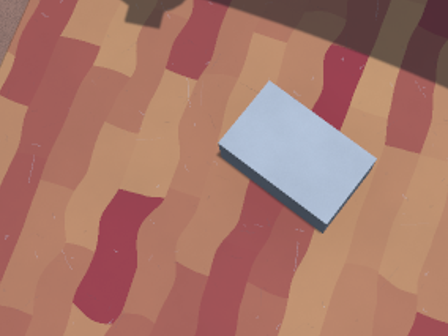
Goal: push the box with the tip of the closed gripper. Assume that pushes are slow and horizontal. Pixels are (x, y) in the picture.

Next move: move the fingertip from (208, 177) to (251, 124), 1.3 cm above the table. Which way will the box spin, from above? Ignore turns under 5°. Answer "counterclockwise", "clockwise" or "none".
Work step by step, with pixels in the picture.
In the picture, it goes mostly up.
The center of mass is at (296, 158).
The push's line passes left of the center of mass.
Pushing up, left of the center of mass, turns it clockwise.
Answer: clockwise
